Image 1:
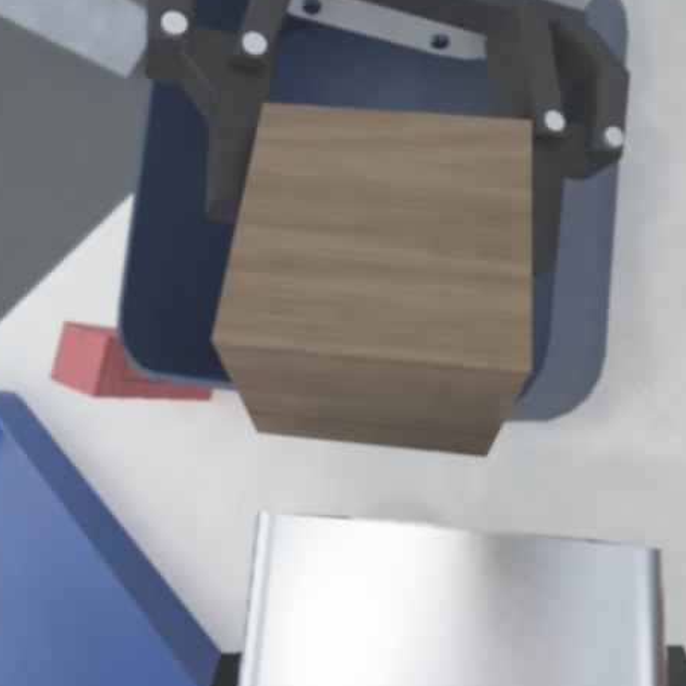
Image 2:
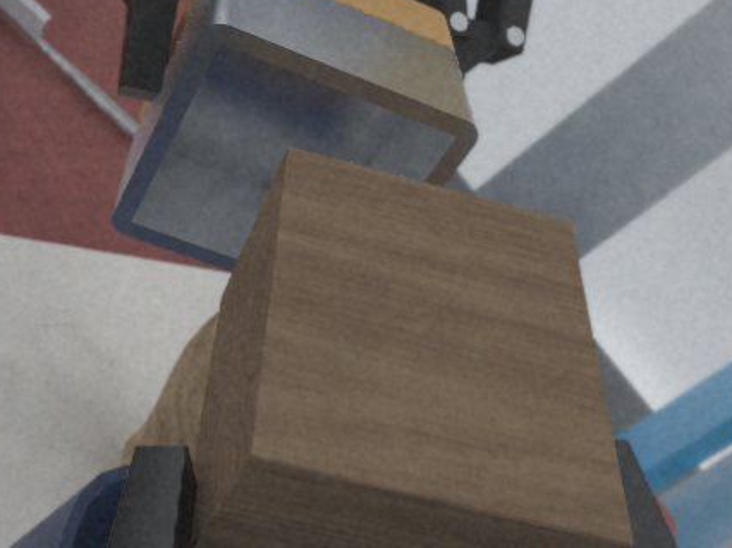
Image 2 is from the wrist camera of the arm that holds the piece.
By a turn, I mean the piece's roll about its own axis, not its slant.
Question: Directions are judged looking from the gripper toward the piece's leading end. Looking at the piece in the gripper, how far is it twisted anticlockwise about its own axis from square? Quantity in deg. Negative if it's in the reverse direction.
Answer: -21
